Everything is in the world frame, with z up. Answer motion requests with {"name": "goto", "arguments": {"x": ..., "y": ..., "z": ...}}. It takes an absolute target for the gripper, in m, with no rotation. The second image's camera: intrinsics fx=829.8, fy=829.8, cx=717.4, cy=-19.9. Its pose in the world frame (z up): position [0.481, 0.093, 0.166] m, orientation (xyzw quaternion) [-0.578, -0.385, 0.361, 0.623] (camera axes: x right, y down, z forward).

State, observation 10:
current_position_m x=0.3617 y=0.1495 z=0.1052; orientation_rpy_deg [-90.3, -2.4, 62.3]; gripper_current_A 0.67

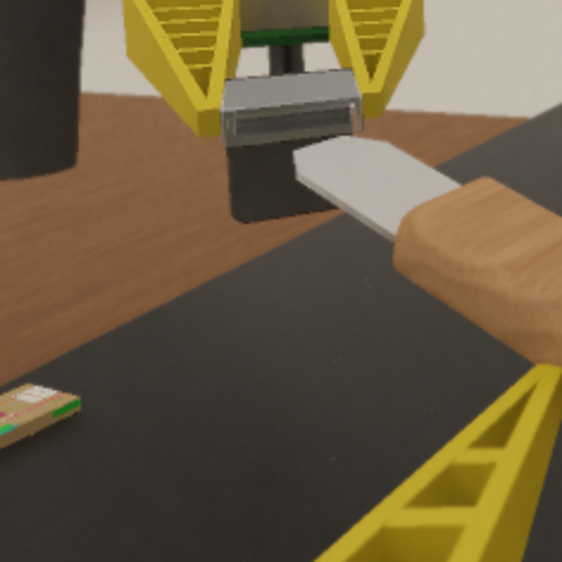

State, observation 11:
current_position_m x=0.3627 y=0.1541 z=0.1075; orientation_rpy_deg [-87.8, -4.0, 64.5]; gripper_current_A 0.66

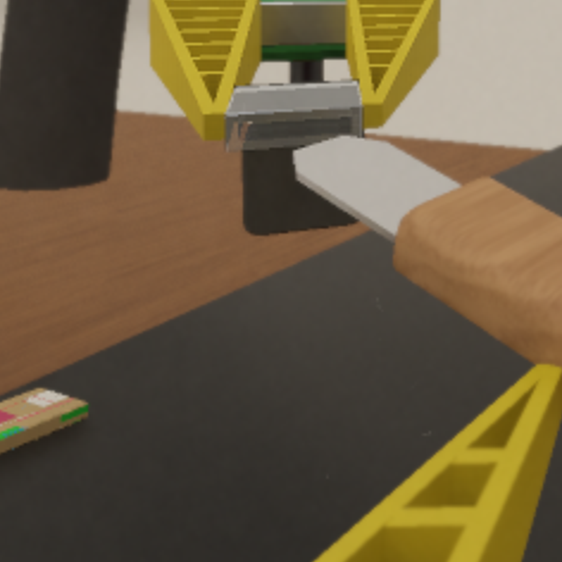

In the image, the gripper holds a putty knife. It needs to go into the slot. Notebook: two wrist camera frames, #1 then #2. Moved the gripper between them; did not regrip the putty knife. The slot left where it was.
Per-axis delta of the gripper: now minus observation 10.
x=0.0010 y=0.0046 z=0.0023
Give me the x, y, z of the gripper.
x=0.3627 y=0.1541 z=0.1075
